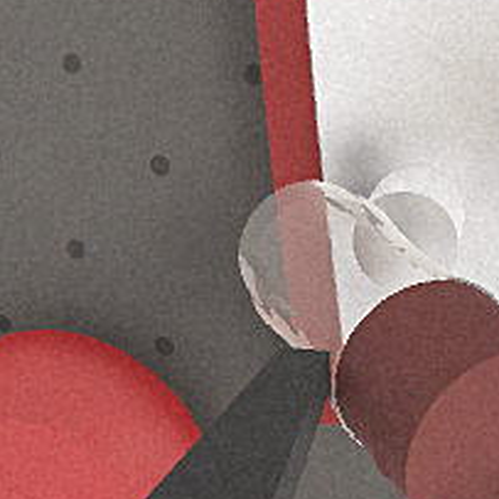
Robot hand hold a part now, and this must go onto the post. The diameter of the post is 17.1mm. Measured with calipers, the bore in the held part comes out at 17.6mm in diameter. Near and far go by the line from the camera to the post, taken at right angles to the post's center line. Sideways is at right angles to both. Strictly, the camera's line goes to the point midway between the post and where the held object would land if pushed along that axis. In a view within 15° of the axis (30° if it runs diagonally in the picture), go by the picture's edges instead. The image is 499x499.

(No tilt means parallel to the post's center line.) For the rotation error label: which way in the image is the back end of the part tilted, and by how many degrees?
Right, 28°
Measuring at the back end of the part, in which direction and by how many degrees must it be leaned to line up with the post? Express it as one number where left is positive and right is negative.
+28°
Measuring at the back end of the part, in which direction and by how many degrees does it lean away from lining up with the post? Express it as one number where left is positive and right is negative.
-28°
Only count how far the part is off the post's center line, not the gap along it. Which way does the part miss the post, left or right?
left
